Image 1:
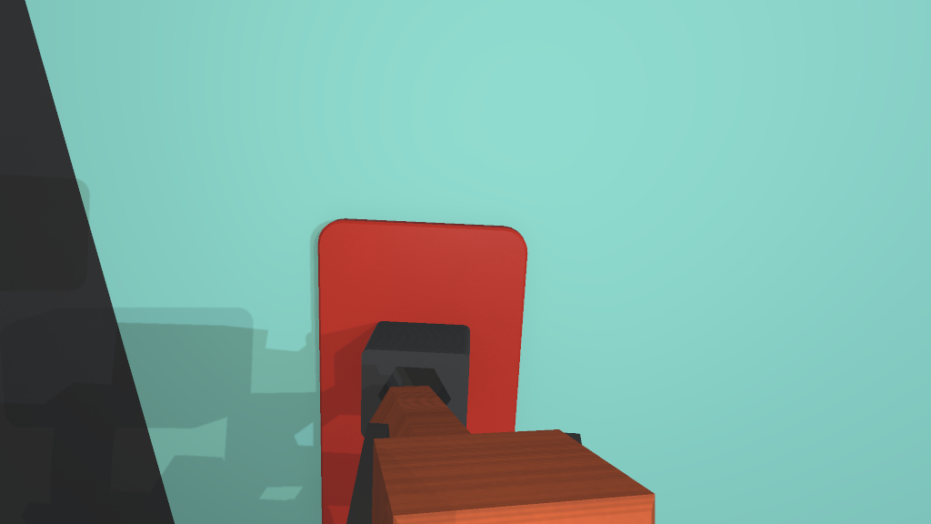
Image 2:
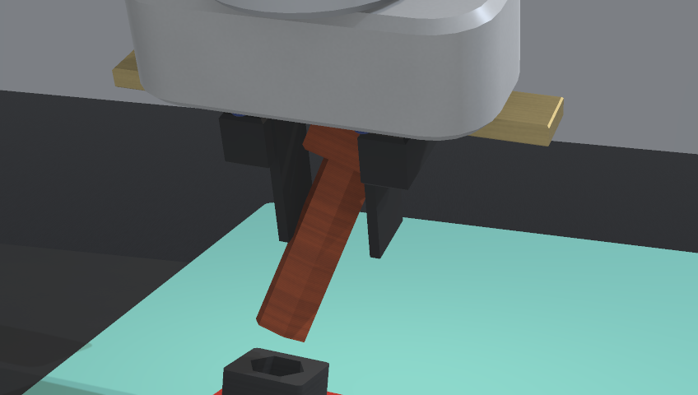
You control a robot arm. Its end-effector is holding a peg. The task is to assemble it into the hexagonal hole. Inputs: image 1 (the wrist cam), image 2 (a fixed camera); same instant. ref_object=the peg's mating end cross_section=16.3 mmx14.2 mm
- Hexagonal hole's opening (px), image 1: [414, 397]
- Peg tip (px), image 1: [409, 419]
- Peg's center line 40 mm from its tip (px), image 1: [447, 492]
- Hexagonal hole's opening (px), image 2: [277, 366]
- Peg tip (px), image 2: [279, 330]
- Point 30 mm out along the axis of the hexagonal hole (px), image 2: [284, 266]
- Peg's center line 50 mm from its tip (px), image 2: [347, 170]
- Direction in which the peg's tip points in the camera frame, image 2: [-0.39, 0.92, 0.05]
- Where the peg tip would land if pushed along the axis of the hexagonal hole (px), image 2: [277, 365]
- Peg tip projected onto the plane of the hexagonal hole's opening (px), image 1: [414, 396]
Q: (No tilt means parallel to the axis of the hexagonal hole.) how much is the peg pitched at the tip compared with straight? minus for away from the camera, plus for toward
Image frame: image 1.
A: -18°
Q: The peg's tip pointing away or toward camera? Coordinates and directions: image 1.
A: away
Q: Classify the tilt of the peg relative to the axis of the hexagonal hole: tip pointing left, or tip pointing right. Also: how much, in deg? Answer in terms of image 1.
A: Left, 11°
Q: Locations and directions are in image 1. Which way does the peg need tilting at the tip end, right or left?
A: Right
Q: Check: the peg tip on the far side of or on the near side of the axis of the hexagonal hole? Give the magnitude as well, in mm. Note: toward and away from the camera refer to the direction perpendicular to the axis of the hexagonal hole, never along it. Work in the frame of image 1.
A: 0 mm
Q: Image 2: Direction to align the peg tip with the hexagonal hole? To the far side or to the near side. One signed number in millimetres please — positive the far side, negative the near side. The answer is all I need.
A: 0
